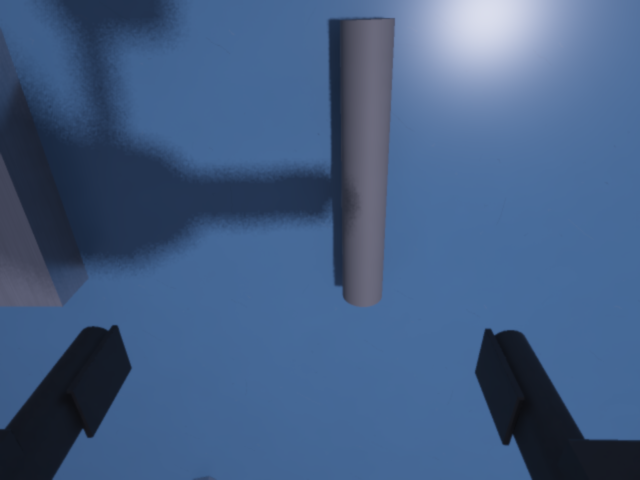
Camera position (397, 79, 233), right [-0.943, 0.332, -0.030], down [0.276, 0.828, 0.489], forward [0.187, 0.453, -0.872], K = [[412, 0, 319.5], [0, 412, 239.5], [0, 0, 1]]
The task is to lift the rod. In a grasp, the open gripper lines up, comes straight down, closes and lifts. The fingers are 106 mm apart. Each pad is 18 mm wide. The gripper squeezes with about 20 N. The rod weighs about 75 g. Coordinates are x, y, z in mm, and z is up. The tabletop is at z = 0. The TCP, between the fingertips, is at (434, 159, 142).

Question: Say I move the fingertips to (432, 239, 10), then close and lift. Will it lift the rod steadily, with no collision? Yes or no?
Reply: Yes
